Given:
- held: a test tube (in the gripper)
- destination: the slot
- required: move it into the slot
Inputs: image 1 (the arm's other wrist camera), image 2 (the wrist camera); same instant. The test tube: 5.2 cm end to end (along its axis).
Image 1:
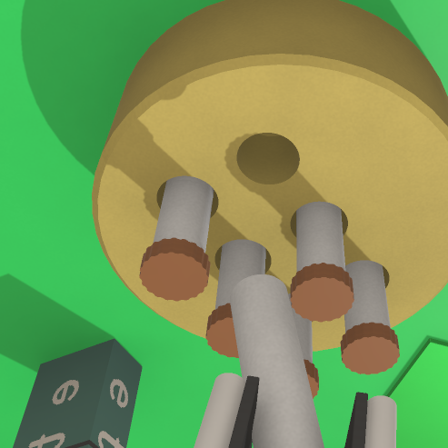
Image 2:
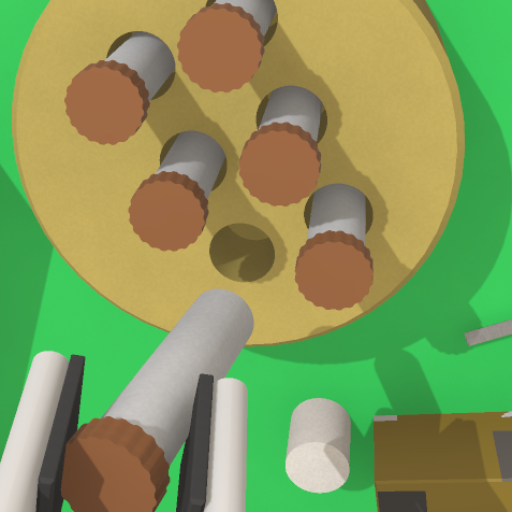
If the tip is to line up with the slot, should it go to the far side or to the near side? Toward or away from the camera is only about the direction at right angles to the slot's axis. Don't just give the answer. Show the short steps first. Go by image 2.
Image 2: tip at (224, 316), slot at (241, 253)
Image 1: tip at (258, 292), slot at (268, 159)
Let g be the gap along the axis, d the offset away from image 2's camera, and s the offset to the right in image 2
s ≈ 0.2 mm
In image 2 it looks 12.5 mm out along the axis: 0.47 g + 0.88 d = 12.5
In image 1 it looks 28.8 mm out along the axis: 0.56 g - 0.82 d - 0.08 s = 28.8
Solving: g = 40.5 mm, d = -7.5 mm
=> Far side
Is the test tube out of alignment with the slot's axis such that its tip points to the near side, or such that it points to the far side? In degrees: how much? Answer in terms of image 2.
1° to the far side
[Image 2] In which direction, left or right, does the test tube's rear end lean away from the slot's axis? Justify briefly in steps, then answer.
Tip at (224, 316)
50 mm back along its center line: (111, 476)
If it were straight, that would be at (170, 503)
The difference has a component of 64.6 px left
At about 7.16 px/mm, that's 64.6 / 7.16 = 9.0 mm
Its rear end leans asin(9.0 / 50) = 10° that way, so its tip points right
=> Left
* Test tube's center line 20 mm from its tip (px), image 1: (272, 365)
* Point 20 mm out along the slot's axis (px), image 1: (266, 208)
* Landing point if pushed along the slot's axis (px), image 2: (250, 226)
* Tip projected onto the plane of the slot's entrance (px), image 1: (263, 182)
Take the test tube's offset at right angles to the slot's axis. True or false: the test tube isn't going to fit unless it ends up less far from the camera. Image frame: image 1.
True
